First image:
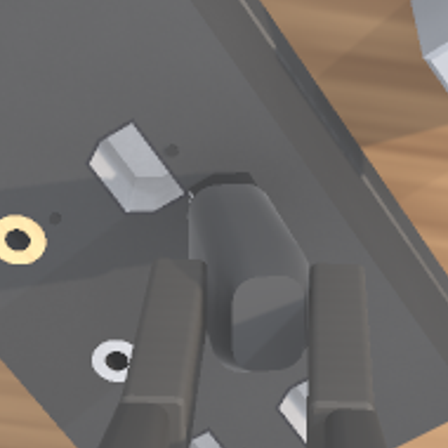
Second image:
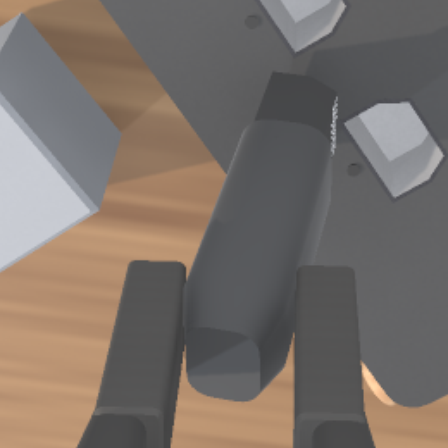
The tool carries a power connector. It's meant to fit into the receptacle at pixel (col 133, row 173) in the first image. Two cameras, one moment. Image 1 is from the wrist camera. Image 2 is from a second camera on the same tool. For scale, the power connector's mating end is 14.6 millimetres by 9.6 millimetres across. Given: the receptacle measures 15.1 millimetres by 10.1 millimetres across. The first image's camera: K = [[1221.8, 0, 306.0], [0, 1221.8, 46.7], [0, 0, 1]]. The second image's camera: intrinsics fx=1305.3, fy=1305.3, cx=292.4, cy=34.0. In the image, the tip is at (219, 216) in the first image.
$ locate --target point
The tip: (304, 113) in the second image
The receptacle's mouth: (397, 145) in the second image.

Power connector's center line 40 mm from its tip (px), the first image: (257, 300)
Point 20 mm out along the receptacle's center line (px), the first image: (114, 236)
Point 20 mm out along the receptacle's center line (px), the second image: (407, 210)
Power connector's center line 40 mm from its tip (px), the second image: (240, 311)
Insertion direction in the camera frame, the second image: [0.01, -0.37, 0.93]
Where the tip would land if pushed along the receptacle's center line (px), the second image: (304, 106)
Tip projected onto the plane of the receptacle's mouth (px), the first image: (220, 208)

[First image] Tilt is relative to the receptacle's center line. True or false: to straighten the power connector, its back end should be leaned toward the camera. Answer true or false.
false

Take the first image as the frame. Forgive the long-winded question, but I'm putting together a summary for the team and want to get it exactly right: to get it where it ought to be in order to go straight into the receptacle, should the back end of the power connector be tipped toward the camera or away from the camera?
Away

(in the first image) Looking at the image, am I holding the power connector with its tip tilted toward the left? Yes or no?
Yes

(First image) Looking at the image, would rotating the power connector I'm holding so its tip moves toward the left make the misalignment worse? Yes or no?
Yes

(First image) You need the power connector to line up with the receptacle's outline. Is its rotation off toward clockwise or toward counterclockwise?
It's off toward clockwise.

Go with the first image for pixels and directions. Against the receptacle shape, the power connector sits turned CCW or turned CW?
CW

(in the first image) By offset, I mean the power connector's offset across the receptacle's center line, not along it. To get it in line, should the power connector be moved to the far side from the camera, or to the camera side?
To the camera side, 3.1 mm.

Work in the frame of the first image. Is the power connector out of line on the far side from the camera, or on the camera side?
On the far side from the camera, 3.1 mm.
